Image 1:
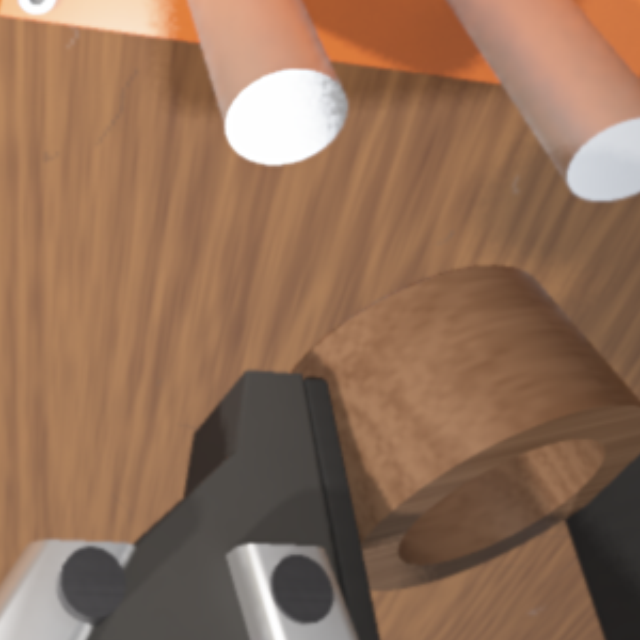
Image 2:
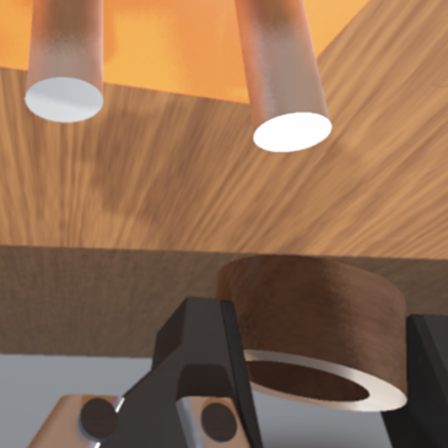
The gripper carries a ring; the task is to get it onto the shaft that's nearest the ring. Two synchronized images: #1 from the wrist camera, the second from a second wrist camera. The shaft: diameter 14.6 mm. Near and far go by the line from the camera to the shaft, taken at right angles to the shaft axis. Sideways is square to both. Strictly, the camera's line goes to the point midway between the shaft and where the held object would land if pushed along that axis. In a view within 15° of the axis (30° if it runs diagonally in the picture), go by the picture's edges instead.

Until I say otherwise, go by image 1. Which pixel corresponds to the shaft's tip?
(286, 118)
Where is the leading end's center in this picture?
(405, 364)
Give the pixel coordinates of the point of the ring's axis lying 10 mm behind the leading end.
(466, 454)
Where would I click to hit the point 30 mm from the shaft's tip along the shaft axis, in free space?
(360, 315)
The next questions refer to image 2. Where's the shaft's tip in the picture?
(291, 133)
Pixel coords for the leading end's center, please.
(305, 290)
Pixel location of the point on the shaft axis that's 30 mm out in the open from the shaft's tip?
(318, 278)
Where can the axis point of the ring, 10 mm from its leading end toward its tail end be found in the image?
(301, 349)
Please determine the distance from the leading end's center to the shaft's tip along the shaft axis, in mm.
33.4
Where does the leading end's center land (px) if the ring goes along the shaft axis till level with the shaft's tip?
(277, 123)
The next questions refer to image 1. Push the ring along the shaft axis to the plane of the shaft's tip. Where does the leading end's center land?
(315, 139)
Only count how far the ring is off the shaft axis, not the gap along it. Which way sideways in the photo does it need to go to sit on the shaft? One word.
left
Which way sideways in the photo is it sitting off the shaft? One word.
right
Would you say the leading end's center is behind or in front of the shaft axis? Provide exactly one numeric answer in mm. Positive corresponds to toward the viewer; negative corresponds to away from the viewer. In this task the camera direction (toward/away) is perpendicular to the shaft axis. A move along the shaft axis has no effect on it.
-5.0
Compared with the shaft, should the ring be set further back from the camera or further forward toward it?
Further forward
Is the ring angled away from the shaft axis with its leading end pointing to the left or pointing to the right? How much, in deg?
12° left
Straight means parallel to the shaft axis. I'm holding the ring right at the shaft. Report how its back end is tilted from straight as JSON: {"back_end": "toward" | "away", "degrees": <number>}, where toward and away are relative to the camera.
{"back_end": "away", "degrees": 8}
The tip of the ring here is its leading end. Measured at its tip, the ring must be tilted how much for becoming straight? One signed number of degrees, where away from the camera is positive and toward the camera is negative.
+8°
